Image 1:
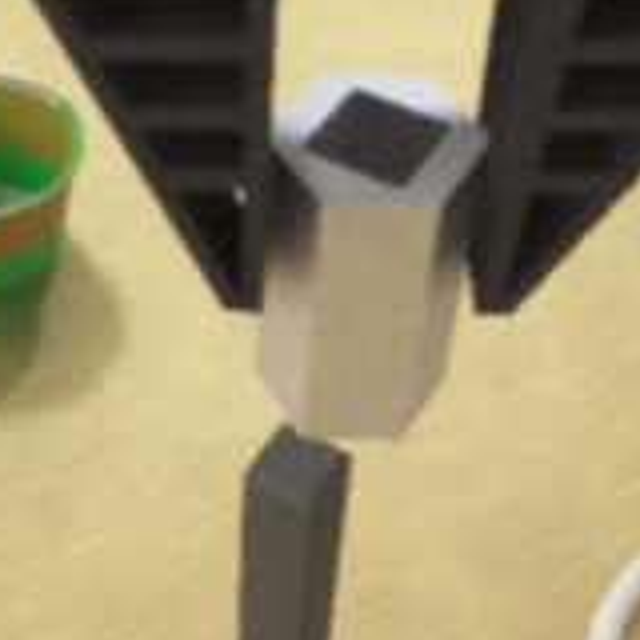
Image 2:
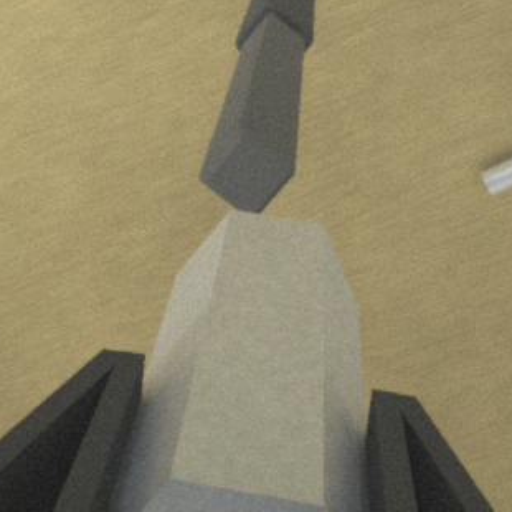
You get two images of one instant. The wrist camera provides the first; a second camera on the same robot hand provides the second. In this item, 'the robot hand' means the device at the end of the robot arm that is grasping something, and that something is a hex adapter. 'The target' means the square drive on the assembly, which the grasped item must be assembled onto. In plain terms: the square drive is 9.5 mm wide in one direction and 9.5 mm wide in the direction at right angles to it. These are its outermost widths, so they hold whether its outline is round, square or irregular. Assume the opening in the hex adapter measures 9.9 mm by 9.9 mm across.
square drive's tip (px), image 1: [298, 460]
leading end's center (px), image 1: [349, 376]
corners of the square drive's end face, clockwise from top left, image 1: [286, 422], [346, 452], [310, 500], [249, 469]
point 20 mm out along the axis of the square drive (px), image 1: [307, 342]
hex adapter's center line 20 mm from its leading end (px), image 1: [366, 234]
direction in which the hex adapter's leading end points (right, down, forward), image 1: [0.00, 0.63, 0.77]
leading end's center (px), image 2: [266, 287]
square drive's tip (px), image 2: [245, 178]
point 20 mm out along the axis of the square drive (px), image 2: [225, 275]
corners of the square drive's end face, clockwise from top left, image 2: [240, 137], [288, 175], [250, 218], [203, 181]
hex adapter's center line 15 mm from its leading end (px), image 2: [253, 399]
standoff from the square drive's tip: 18 mm
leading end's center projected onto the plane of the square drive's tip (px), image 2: [276, 200]
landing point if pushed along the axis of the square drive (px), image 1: [337, 478]
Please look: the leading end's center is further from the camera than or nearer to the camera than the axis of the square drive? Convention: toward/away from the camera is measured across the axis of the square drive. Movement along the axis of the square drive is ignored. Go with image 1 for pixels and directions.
nearer
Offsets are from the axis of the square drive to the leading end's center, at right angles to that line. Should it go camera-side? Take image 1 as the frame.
No.
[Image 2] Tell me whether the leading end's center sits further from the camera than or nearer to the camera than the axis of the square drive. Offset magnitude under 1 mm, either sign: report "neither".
further
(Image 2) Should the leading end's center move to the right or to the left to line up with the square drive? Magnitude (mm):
left, 4 mm
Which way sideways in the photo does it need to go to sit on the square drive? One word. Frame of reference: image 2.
left
